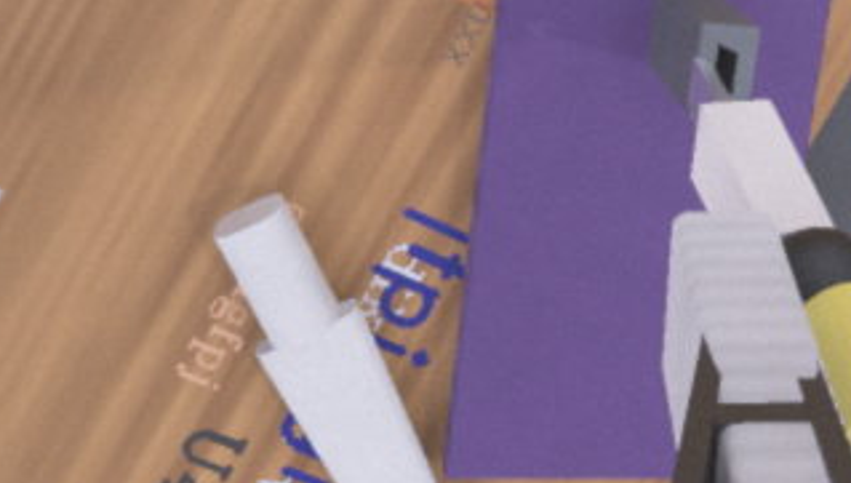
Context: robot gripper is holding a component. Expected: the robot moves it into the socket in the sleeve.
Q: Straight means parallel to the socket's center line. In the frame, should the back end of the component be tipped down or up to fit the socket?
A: up
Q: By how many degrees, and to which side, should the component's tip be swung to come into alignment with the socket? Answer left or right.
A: 2 degrees, right
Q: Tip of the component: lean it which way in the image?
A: Right
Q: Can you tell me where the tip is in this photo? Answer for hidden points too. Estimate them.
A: [699, 78]
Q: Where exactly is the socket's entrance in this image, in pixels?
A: [724, 73]
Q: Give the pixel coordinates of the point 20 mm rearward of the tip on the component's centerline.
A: [754, 186]
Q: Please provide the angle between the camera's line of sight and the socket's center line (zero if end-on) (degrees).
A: 24
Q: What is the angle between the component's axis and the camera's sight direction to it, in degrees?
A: 37
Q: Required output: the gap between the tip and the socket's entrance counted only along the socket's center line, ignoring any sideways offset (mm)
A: 1
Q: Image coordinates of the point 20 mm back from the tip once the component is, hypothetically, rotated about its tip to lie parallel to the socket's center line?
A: [750, 138]
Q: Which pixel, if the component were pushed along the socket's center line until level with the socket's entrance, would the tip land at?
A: [696, 76]
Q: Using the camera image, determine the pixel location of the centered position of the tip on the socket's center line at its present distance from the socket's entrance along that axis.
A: [727, 75]
